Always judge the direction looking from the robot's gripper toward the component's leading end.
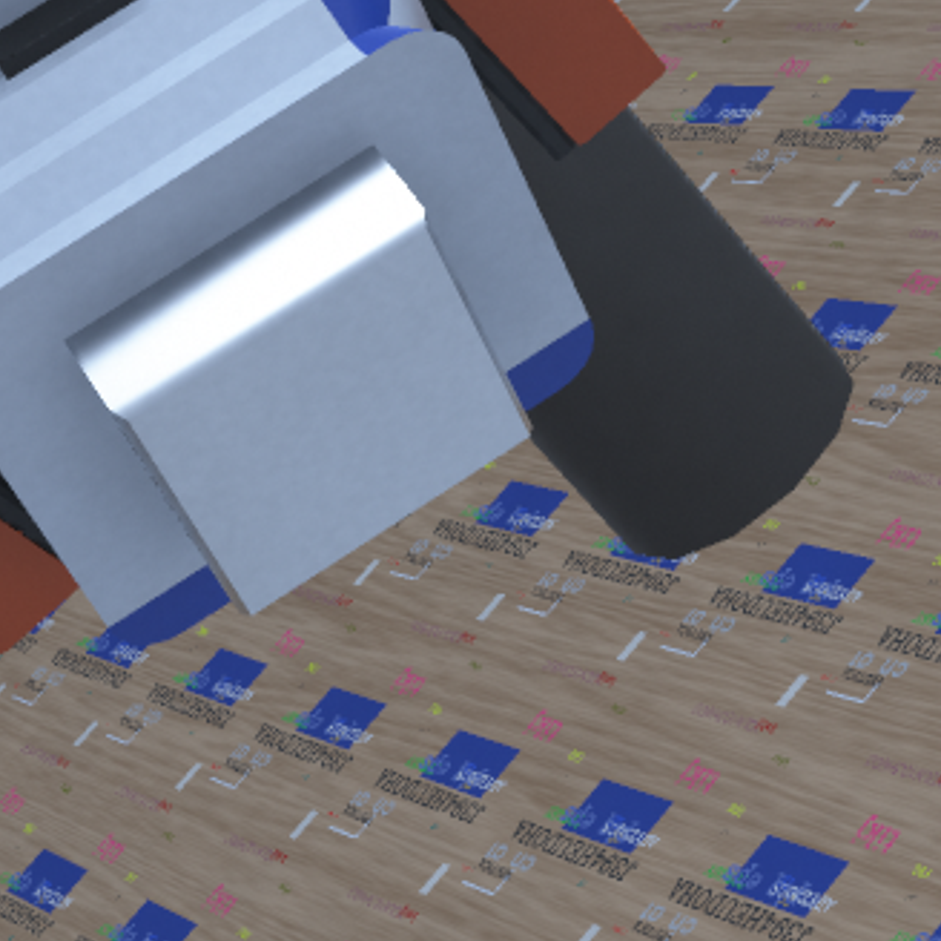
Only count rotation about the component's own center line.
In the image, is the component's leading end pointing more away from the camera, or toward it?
Toward
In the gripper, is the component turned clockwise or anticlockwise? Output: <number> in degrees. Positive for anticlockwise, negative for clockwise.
13
